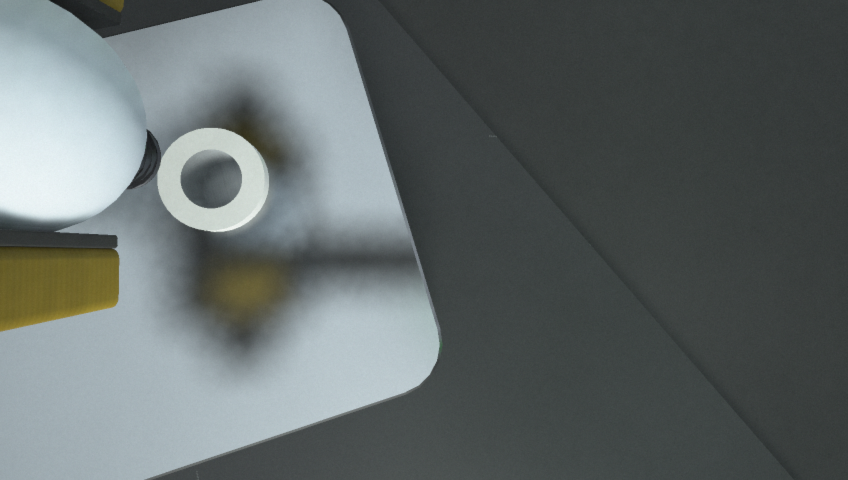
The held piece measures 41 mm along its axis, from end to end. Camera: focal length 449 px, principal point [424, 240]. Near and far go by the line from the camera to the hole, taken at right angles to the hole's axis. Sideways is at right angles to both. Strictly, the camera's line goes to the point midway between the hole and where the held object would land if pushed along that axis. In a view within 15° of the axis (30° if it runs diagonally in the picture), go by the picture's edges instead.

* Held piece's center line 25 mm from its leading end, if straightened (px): [1, 107]
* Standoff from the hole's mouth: 20 mm
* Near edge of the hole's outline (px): [239, 190]
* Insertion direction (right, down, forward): [-0.09, 0.04, 1.00]
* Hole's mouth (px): [211, 178]
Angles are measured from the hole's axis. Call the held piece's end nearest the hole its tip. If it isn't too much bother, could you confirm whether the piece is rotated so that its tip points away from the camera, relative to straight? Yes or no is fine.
Yes
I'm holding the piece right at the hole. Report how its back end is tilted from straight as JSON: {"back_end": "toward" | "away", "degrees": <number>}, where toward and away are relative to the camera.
{"back_end": "toward", "degrees": 6}
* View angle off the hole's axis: 22°
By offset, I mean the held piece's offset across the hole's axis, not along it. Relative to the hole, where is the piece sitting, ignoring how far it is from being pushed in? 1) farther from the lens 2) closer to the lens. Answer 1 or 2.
1
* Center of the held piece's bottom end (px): [125, 156]
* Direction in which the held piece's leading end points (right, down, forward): [-0.17, -0.02, 0.99]
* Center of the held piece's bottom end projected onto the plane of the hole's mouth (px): [179, 177]
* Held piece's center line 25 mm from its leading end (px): [20, 121]
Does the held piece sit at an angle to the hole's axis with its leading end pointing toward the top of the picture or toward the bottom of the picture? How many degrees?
Up, 1°
